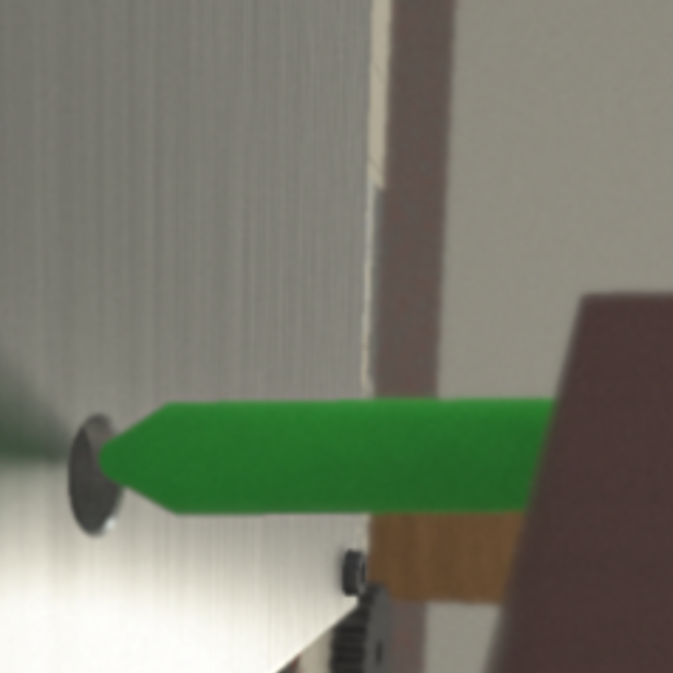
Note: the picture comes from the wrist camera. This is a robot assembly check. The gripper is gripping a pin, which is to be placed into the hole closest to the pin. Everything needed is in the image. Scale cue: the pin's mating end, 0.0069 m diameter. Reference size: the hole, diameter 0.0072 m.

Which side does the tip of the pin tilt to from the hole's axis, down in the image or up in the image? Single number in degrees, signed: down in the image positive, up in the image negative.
4
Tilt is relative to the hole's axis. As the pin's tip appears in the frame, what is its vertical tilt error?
Tip tilted down
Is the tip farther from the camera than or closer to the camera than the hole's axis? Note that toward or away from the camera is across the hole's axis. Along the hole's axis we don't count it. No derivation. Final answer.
closer
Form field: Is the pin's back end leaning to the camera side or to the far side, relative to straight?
The back end leans 7° to the camera side.
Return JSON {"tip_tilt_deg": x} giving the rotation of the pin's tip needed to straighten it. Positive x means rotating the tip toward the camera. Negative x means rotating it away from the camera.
{"tip_tilt_deg": 7}
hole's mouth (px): (98, 475)
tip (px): (110, 460)
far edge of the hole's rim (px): (124, 477)
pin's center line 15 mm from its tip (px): (359, 457)
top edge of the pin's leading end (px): (109, 441)
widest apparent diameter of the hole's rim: 117 px
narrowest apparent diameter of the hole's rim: 55 px
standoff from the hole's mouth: 1 mm
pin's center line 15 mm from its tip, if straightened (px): (368, 476)
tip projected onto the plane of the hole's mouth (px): (87, 458)
